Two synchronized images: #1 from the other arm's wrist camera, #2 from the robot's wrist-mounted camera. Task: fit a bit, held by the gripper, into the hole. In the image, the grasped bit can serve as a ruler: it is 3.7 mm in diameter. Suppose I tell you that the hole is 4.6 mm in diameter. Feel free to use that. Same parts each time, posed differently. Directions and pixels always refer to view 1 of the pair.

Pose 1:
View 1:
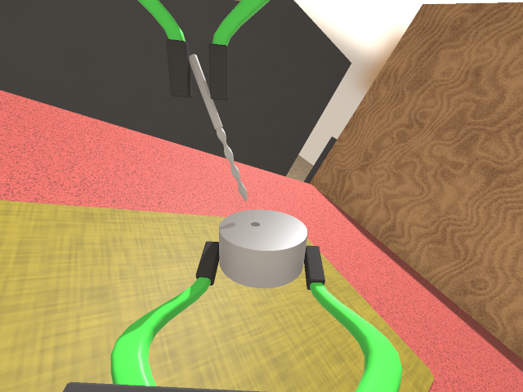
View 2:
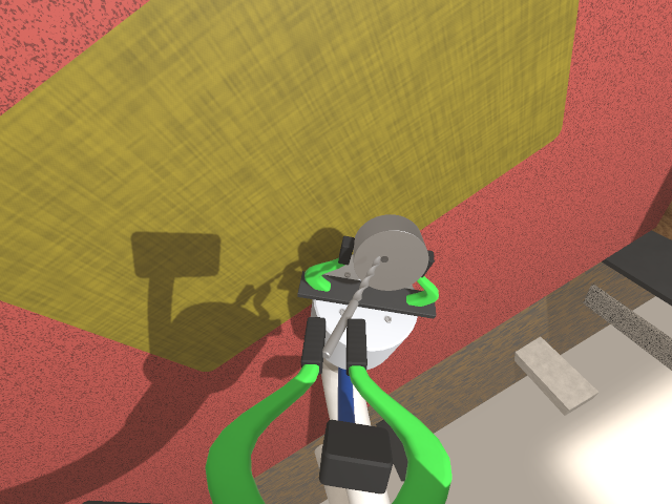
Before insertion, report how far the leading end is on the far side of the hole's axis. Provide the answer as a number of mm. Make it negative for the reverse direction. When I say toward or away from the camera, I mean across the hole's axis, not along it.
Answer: 6.8
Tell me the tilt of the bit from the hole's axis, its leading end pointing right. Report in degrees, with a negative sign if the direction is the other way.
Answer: 21
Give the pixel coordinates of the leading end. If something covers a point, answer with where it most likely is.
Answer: [245, 199]

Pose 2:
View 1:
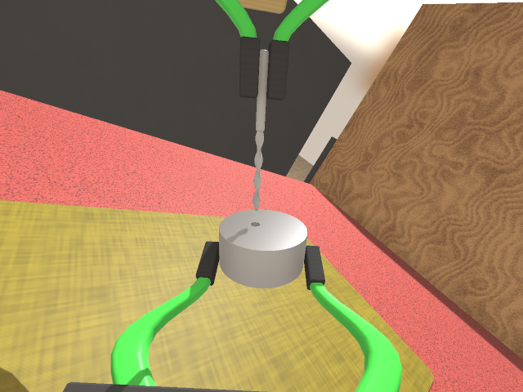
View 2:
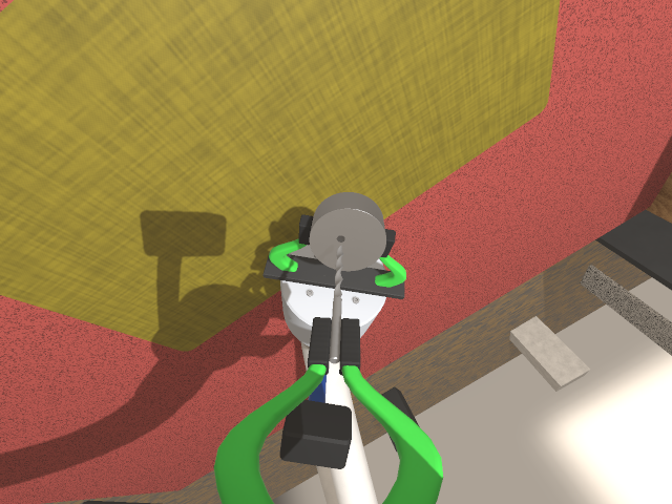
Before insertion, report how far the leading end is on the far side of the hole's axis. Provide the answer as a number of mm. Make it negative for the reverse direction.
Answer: 0.0
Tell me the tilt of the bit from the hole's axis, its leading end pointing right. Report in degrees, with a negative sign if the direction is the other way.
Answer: 0
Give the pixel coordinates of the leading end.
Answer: [256, 209]

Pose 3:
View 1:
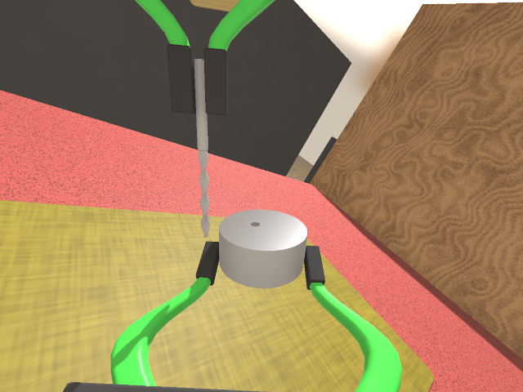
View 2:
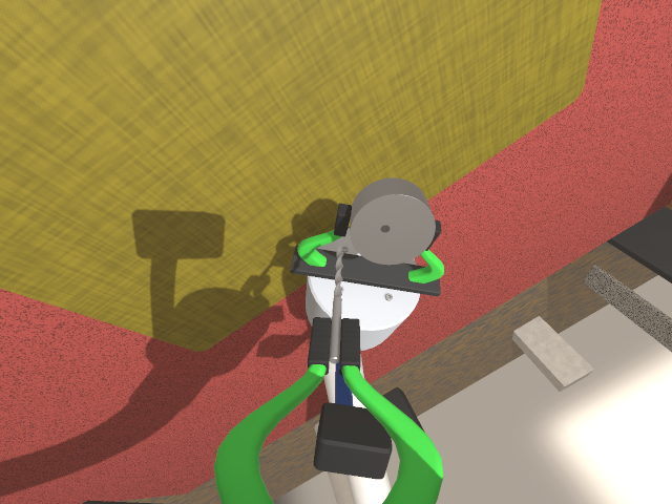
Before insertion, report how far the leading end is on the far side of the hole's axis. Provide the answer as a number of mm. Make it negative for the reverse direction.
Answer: -11.7
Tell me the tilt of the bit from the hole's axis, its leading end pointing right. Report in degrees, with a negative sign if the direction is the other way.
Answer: 0
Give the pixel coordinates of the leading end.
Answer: [205, 235]

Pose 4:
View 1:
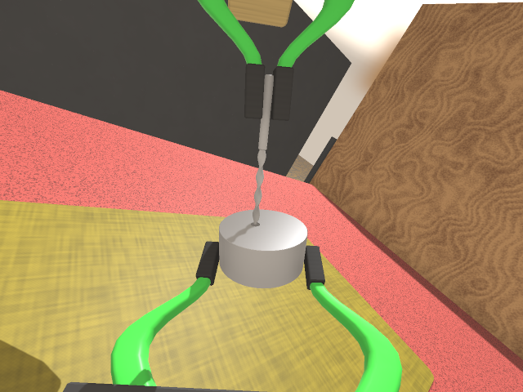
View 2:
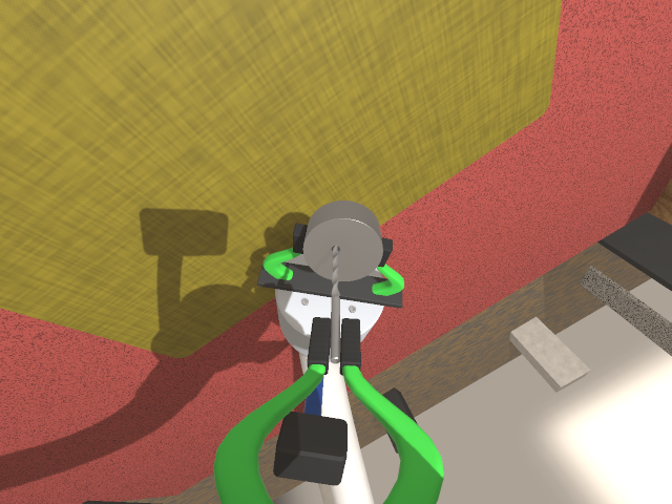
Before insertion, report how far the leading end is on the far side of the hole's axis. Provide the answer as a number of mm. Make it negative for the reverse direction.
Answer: 1.1
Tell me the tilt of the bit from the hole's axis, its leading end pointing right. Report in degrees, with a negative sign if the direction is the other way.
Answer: -2
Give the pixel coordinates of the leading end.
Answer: [255, 222]
